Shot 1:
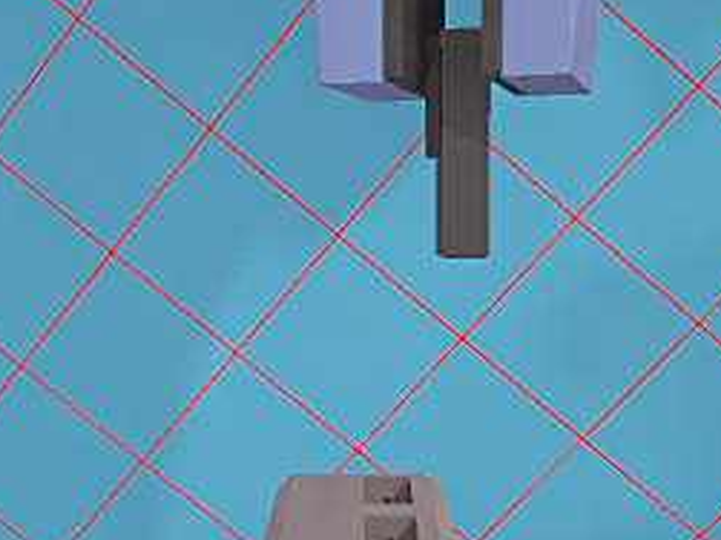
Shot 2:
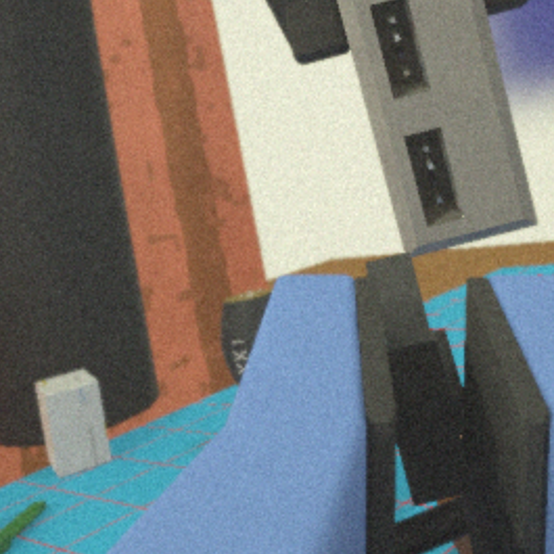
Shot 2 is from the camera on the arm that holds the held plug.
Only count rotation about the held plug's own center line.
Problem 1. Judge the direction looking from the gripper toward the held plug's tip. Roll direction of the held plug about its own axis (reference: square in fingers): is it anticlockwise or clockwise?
anticlockwise

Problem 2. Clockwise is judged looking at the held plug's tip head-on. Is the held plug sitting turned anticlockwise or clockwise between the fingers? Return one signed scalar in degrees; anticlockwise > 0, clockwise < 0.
-14.7

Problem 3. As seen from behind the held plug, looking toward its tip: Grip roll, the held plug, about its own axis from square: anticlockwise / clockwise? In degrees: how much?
anticlockwise, 14.7°
